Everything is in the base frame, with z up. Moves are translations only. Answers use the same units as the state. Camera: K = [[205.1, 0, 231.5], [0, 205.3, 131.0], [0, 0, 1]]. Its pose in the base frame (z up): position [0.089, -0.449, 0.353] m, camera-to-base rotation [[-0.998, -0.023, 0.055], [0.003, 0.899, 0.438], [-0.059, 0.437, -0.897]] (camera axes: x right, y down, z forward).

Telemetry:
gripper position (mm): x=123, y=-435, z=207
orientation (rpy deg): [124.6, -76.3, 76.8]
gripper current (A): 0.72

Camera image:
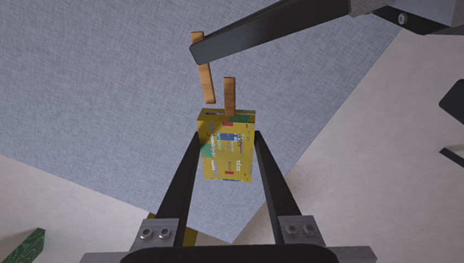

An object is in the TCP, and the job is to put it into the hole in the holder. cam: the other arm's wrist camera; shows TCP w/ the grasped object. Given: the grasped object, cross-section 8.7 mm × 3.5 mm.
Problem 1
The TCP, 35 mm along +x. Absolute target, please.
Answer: x=158, y=-435, z=207
